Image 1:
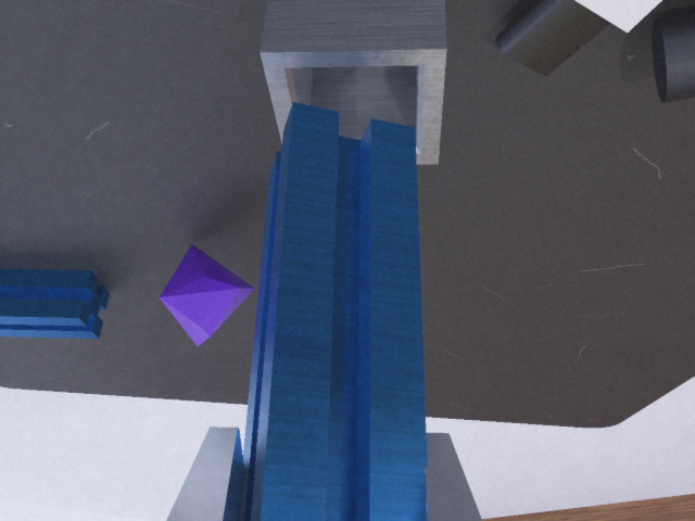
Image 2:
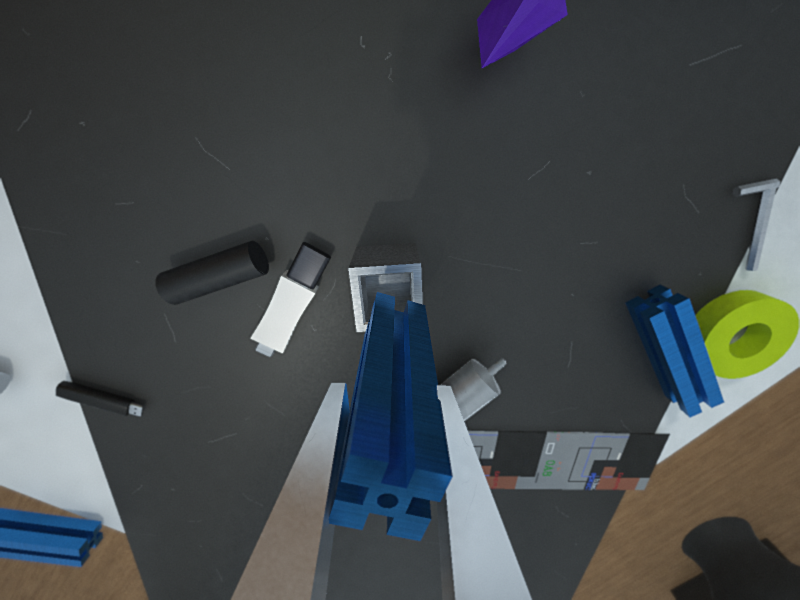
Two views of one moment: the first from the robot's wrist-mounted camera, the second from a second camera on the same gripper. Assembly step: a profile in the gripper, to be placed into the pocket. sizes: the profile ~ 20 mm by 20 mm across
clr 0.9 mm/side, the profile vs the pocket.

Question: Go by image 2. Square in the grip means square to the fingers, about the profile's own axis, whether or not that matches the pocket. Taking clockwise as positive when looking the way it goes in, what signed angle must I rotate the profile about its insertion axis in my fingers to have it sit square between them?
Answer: -15°
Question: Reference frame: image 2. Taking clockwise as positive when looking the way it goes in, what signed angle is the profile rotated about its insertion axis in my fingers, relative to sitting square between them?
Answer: 15°
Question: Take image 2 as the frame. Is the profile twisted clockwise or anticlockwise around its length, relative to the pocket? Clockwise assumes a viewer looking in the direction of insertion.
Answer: clockwise
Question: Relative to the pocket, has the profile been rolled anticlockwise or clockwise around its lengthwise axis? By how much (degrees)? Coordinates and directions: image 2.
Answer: 20° clockwise
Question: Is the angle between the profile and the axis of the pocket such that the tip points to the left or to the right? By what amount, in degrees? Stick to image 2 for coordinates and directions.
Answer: 1° right
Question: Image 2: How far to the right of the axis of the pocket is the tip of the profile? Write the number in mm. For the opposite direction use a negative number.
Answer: 2.9
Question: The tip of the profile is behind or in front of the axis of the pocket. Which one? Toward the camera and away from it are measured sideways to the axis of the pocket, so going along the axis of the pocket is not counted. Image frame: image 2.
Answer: behind
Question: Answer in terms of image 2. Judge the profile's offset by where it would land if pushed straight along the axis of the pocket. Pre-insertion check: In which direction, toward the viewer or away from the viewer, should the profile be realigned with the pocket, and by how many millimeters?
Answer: Toward the viewer, 4.1 mm
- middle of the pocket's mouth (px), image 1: [357, 113]
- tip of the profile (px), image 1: [338, 152]
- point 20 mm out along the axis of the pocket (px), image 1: [353, 205]
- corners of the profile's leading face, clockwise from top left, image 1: [292, 101], [415, 127], [376, 195], [269, 175]
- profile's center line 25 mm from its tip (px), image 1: [333, 285]
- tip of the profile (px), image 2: [394, 320]
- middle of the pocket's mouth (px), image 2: [387, 299]
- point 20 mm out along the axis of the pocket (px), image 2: [387, 319]
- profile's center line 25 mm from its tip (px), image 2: [393, 353]
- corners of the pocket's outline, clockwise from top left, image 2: [360, 277], [411, 273], [413, 319], [365, 322]
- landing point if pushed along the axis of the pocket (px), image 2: [394, 307]
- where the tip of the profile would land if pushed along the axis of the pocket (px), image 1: [341, 97]
